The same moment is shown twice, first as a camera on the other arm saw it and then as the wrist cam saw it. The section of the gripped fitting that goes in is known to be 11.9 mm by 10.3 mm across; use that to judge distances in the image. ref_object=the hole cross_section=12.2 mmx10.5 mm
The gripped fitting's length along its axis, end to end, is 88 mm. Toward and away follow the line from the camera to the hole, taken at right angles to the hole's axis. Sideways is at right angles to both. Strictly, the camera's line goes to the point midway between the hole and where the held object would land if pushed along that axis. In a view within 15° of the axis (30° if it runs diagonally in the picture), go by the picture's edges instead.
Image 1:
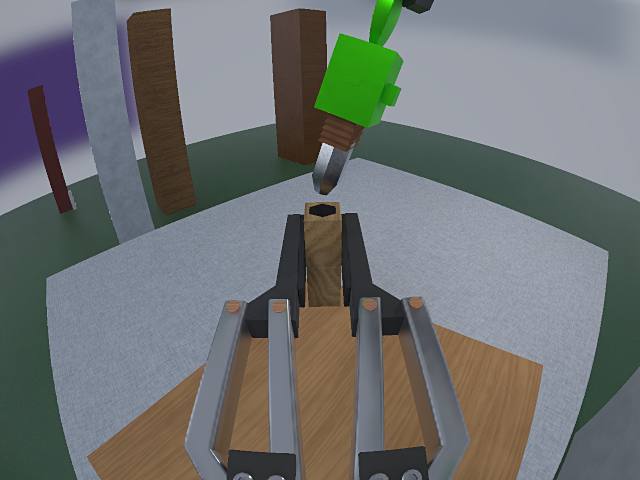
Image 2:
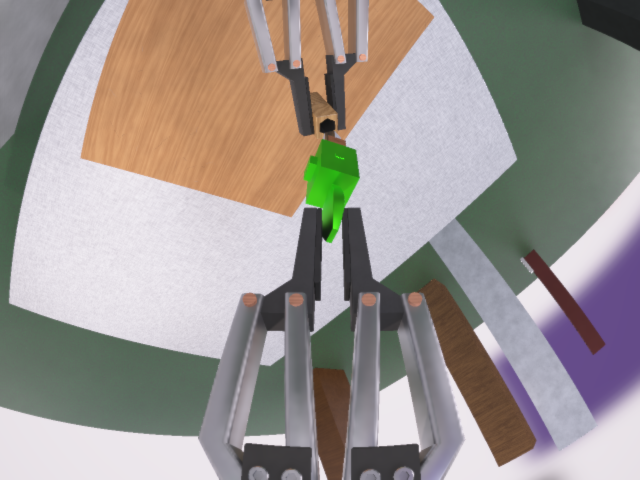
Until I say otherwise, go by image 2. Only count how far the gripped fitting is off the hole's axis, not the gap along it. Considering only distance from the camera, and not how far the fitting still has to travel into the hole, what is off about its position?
It is too far from the camera

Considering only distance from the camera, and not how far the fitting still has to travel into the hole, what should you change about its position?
Move it closer to the camera

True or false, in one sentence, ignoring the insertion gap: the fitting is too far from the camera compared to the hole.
True, it is too far from the camera.

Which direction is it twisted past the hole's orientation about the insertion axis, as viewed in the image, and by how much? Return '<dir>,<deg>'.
clockwise,21

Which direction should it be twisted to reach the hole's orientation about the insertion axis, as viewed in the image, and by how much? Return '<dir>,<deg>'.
counterclockwise,21

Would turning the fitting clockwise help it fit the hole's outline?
No.

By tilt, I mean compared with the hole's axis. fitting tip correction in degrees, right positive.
-16
